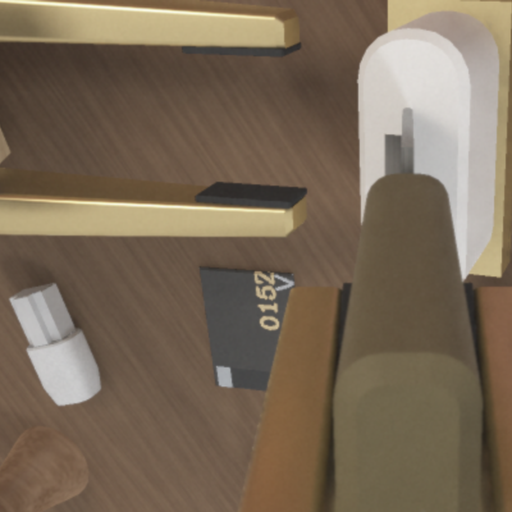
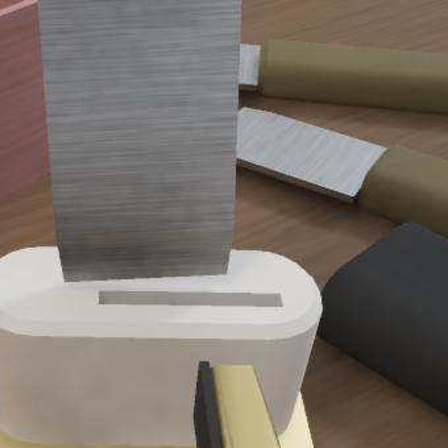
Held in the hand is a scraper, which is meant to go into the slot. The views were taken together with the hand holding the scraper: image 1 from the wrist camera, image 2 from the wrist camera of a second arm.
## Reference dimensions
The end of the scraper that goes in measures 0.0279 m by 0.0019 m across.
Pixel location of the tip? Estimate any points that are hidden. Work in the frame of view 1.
[407, 175]

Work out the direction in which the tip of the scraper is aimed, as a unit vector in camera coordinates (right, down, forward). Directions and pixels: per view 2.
[0.05, 0.87, 0.49]

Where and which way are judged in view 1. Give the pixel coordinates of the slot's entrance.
[393, 206]

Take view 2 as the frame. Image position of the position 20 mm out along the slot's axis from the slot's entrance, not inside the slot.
[204, 190]

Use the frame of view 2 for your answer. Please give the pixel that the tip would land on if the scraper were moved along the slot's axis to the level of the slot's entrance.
[144, 284]

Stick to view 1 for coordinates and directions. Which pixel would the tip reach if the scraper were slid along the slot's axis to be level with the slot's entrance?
[409, 173]

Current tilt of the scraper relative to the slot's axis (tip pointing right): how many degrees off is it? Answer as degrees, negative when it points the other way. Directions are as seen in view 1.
-17

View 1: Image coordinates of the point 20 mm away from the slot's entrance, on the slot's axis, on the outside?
[360, 239]

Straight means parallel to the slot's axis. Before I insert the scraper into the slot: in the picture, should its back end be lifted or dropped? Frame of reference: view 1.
Dropped

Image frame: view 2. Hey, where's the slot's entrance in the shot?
[190, 298]

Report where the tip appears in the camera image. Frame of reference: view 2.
[145, 277]

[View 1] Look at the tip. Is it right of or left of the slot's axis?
right

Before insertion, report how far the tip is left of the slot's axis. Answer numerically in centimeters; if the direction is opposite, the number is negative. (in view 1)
-0.34

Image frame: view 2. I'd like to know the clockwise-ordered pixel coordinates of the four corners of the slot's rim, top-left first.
[98, 290], [280, 293], [283, 307], [98, 304]

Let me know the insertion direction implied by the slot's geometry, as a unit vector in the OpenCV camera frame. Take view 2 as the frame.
[-0.02, 0.69, 0.72]

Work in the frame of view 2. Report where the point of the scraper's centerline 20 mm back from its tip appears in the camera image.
[142, 152]

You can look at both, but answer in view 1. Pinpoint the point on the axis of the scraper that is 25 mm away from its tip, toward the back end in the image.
[407, 207]

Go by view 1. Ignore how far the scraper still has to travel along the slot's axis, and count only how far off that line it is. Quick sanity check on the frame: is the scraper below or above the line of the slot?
Above

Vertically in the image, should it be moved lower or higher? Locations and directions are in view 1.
Lower
